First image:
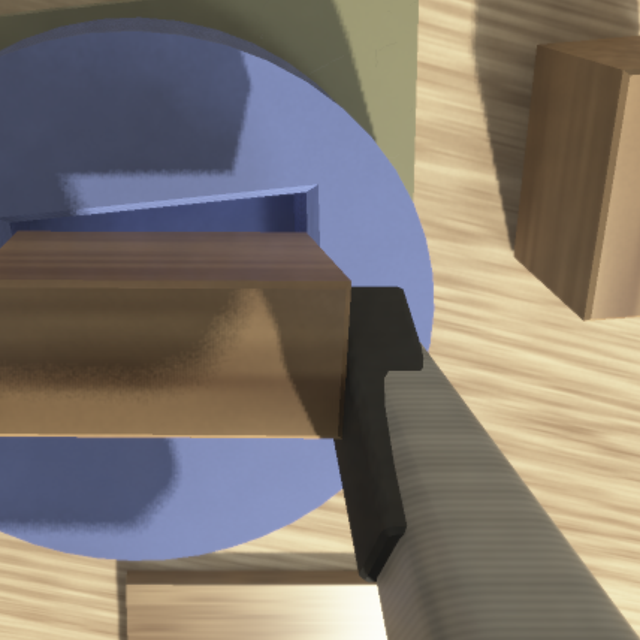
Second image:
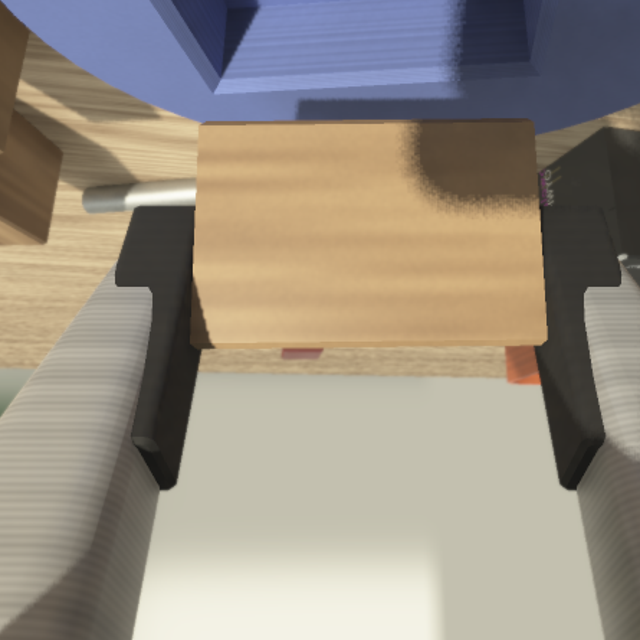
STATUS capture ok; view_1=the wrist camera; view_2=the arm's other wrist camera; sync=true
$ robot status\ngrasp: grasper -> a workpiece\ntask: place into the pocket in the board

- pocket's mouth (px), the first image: (164, 281)
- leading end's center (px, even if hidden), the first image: (161, 292)
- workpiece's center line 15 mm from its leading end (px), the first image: (160, 330)
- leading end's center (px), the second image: (366, 136)
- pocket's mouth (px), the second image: (362, 35)
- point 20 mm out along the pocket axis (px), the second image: (362, 187)
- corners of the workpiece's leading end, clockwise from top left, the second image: (205, 121), (526, 118), (501, 148), (232, 151)
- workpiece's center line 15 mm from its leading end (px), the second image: (367, 258)
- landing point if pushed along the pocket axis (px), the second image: (366, 53)
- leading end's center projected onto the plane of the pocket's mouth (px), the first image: (161, 256)
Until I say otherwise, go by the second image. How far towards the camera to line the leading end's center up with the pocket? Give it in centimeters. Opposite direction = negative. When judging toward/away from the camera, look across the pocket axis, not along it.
0.42
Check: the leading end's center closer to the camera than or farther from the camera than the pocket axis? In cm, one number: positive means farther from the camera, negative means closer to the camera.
0.42
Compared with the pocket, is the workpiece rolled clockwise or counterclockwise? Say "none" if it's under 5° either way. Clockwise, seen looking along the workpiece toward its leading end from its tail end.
clockwise
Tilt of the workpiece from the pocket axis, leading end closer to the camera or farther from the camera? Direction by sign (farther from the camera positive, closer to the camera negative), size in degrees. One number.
-11
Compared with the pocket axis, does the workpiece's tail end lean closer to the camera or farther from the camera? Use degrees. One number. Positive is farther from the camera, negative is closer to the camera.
11
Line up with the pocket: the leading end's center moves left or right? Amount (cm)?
0.05 cm left
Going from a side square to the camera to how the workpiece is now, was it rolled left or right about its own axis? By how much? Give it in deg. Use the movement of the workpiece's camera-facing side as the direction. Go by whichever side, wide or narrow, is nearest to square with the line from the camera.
0°
